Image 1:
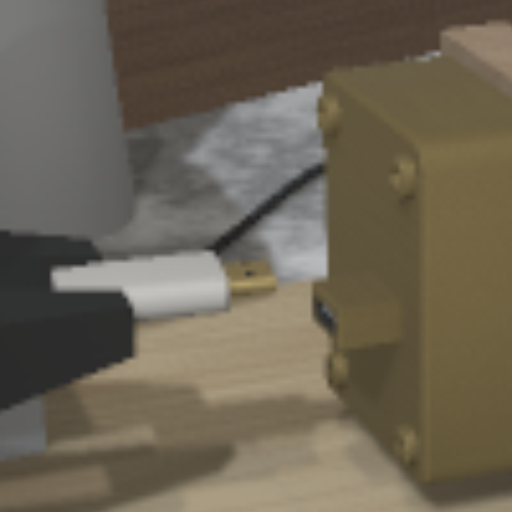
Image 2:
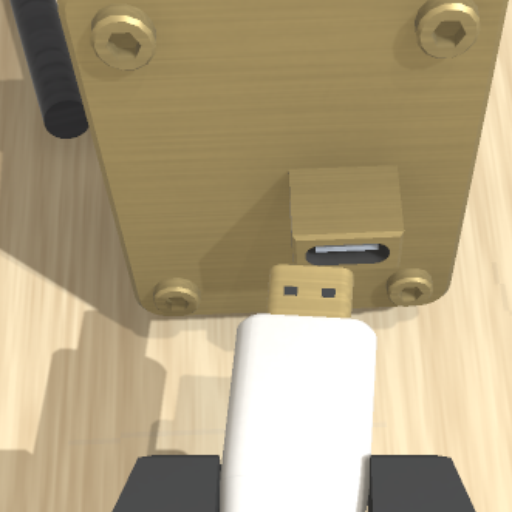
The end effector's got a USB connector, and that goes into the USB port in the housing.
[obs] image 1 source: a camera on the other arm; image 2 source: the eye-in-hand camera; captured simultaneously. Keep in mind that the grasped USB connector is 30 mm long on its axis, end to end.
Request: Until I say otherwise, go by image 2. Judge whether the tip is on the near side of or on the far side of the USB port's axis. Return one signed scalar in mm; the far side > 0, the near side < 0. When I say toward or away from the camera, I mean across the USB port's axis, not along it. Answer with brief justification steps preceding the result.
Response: Image 2: tip at (311, 272), USB port at (347, 254)
Image 1: tip at (271, 275), USB port at (324, 315)
Let g be the gap along the axis, d the offset away from image 2's camera, and s the offset to the right in image 2
s ≈ -3.8 mm
In image 2 it looks 1.3 mm out along the axis: 0.78 g + 0.63 d + 0.01 s = 1.3
In image 1 it looks -6.3 mm across the axis (down is positive): 0.95 d + 0.32 s = -6.3
Solving: g = 6.0 mm, d = -5.4 mm
Final answer: -5.4

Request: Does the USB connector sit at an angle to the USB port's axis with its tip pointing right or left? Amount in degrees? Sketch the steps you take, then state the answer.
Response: Tip at (311, 272)
20 mm back along its center line: (297, 450)
If it were straight, that would be at (322, 450)
The difference has a component of 25.4 px left
At about 10.95 px/mm, that's 25.4 / 10.95 = 2.3 mm
Its tail end leans asin(2.3 / 20) = 7° that way, so its tip points right
Final answer: Right, 7 degrees

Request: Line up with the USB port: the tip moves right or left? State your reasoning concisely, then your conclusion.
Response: Tip at (311, 272), USB port at (347, 254)
Gap along the axis ≈ 6.1 mm
Pushed straight in, it lands at (308, 222)
Its miss has a component of 36.4 px left
Scale that way ≈ 9.66 px/mm
Offset = 36.4 / 9.66 = 3.8 mm
Final answer: Right
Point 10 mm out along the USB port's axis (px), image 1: (255, 326)
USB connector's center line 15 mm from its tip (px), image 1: (163, 287)
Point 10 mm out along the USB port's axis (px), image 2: (353, 333)
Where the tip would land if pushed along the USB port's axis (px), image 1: (313, 269)
